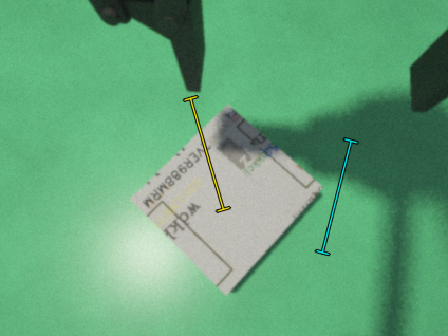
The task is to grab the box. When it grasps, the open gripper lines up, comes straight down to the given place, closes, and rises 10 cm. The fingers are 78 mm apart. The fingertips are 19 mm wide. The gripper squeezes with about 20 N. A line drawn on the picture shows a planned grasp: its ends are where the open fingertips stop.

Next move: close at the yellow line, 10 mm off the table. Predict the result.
A finger hits the box on the way in.
